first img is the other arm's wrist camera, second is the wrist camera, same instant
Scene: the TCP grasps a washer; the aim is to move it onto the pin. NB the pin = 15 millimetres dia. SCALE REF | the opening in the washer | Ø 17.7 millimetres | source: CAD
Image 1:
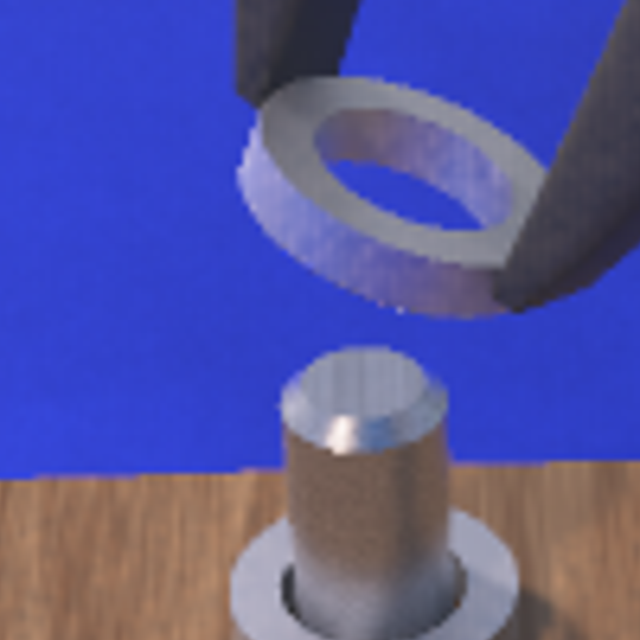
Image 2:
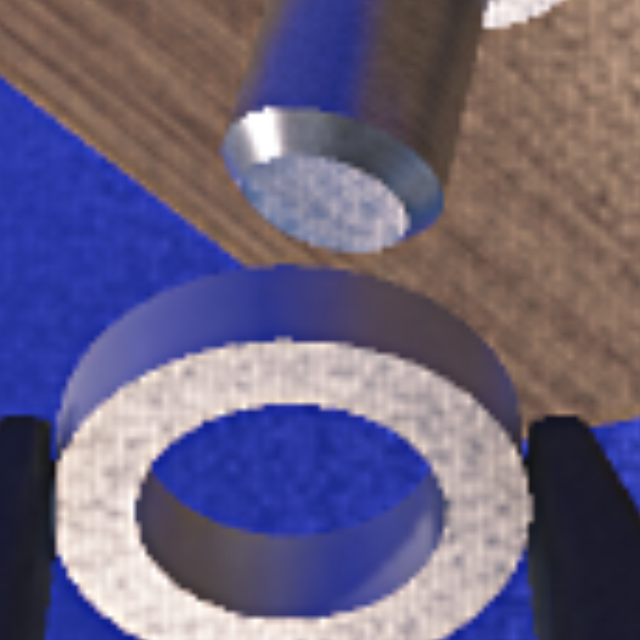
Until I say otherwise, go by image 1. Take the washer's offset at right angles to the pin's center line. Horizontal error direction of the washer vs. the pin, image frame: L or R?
R
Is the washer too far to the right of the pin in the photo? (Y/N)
Y
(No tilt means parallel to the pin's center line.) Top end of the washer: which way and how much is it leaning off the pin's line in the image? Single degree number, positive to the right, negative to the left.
21°
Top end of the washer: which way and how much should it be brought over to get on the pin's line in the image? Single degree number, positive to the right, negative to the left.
-21°
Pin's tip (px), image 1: x=363, y=382
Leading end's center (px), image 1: x=394, y=221
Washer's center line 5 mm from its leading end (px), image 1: x=413, y=173
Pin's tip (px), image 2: x=324, y=204
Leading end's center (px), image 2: x=290, y=432
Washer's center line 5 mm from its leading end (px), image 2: x=290, y=506
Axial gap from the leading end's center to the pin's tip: 16.1 mm
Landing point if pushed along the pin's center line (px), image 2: x=353, y=187
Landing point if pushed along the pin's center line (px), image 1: x=401, y=376
